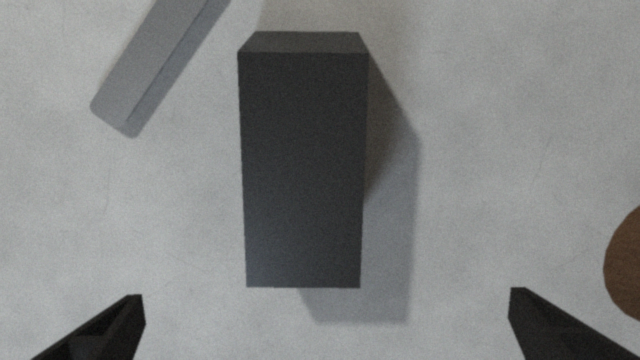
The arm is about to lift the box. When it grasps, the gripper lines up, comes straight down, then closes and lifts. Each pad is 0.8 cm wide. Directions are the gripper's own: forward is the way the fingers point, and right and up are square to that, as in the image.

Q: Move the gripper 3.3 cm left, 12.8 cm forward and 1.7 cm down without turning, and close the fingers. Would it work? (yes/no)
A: no

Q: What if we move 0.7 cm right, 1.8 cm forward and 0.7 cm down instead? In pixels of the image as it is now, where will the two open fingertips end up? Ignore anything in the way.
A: (195, 291) and (511, 285)

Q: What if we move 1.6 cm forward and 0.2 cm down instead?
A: (163, 279) and (488, 273)
